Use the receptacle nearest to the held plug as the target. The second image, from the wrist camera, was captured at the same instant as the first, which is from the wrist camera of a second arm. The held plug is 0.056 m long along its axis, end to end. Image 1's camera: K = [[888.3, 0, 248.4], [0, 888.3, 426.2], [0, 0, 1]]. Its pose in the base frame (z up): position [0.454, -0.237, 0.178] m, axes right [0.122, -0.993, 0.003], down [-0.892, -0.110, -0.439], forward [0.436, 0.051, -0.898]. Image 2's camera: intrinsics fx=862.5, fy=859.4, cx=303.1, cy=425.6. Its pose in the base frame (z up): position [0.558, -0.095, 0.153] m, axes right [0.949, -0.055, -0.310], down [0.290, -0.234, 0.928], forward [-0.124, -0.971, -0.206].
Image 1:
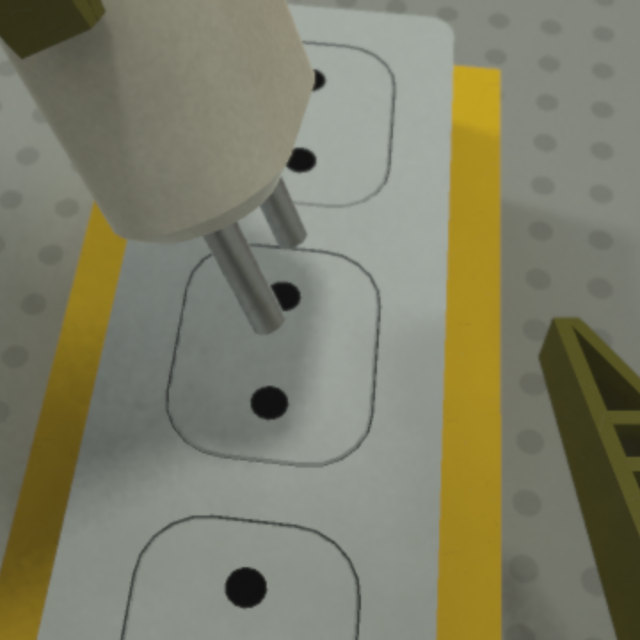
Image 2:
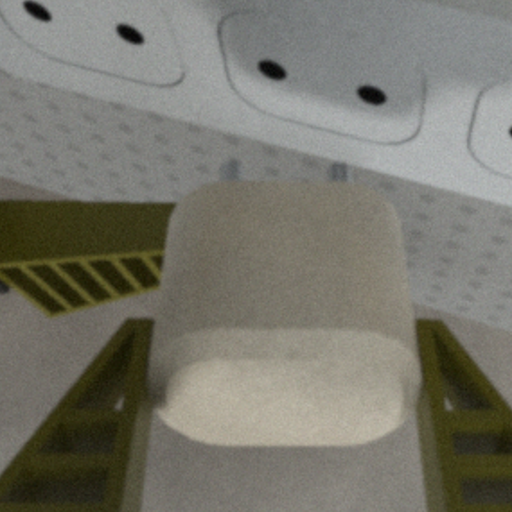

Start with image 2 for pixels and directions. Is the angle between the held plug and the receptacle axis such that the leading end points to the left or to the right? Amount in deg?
Left, 11°
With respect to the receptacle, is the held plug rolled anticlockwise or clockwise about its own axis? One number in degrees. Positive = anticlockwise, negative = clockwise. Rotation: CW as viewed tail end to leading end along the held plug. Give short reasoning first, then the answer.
Across its leading end, its midline runs from (219, 169) to (350, 171)
Matched to the receptacle, that would run from (219, 169) to (350, 171)
So it's rolled about 0°
So: 0
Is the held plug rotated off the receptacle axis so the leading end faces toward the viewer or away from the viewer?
Away
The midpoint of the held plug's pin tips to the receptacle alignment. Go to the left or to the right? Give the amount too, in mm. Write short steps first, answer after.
Leading end at (285, 170), receptacle at (321, 82)
Gap along the axis ≈ 18.4 mm
Pushed straight in, it lands at (317, 83)
Its miss has a component of 4.0 px to the left
Scale that way ≈ 5.54 px/mm
Offset = 4.0 / 5.54 = 0.7 mm
So: Right, 0.7 mm
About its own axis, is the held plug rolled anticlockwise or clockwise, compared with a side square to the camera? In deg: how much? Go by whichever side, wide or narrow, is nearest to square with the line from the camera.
0°
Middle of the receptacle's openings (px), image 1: (276, 347)
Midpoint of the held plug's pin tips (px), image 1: (283, 282)
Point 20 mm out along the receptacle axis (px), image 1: (280, 269)
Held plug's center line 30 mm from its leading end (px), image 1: (180, 72)
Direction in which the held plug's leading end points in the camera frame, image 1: [0.41, 0.70, 0.59]
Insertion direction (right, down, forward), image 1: [0.00, 0.44, 0.90]
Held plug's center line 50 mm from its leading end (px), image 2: (284, 371)
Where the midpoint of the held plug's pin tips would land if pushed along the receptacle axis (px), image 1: (278, 353)
